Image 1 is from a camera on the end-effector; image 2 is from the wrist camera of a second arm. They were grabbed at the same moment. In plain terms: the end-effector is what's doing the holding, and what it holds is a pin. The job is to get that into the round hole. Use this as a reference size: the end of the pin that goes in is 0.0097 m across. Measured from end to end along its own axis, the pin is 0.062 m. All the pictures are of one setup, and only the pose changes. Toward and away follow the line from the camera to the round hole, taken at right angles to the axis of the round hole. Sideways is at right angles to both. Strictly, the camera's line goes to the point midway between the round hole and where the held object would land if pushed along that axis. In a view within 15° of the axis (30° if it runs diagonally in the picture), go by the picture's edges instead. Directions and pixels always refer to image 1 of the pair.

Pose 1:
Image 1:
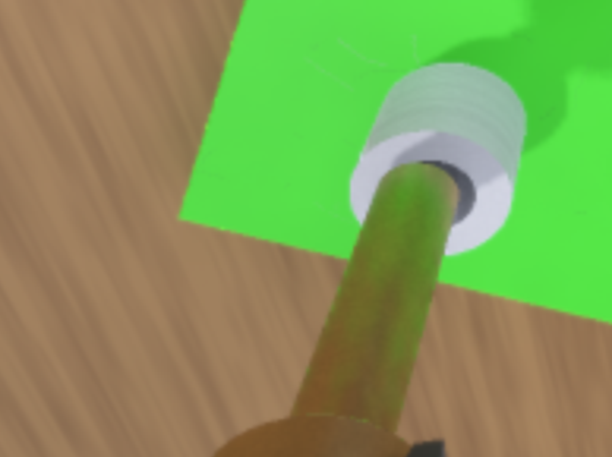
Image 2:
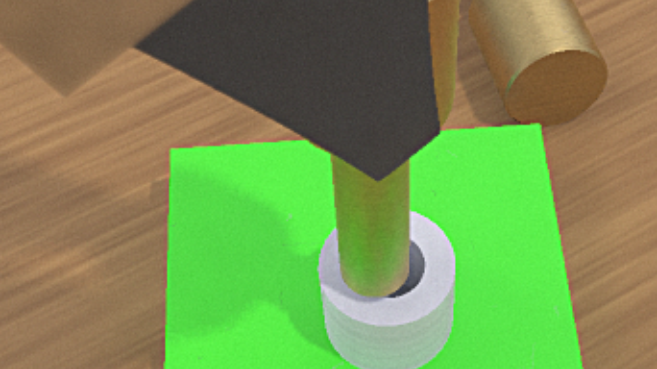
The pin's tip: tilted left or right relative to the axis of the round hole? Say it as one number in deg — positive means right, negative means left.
0
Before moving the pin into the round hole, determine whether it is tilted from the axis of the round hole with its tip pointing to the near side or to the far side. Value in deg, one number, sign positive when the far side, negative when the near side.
0
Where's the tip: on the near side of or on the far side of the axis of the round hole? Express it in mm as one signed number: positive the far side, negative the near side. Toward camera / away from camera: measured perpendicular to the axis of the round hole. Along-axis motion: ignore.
-1.9
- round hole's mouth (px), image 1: (431, 195)
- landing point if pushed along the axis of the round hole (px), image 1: (422, 180)

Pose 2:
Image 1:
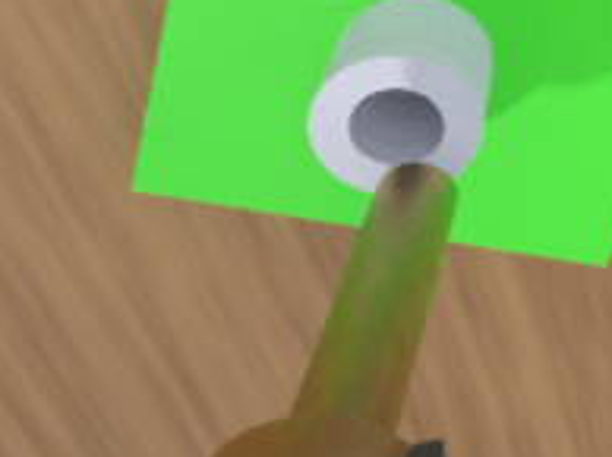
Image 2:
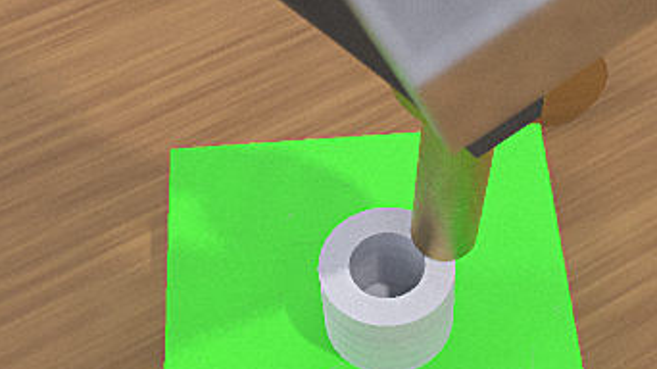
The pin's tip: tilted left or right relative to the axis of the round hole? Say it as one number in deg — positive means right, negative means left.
3
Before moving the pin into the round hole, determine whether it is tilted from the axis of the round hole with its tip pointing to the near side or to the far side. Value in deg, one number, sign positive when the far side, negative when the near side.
-3
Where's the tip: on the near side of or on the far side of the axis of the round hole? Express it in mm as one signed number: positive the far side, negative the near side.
8.7
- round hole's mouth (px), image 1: (396, 127)
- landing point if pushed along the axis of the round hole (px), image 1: (418, 192)

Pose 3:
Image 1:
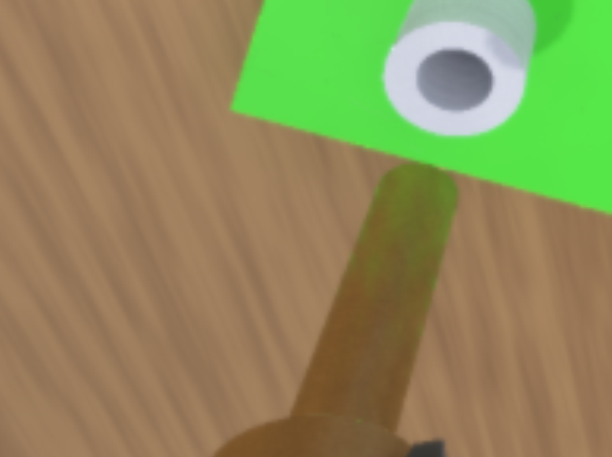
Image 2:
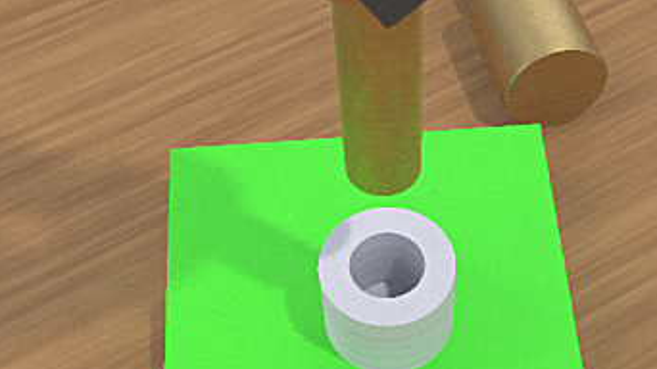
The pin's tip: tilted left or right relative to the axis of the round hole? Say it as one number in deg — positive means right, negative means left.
0
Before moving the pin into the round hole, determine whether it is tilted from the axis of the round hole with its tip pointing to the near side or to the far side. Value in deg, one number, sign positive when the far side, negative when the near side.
0
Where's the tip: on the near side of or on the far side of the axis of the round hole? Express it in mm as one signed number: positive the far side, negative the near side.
0.0
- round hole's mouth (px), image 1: (454, 80)
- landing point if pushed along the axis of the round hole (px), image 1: (454, 80)
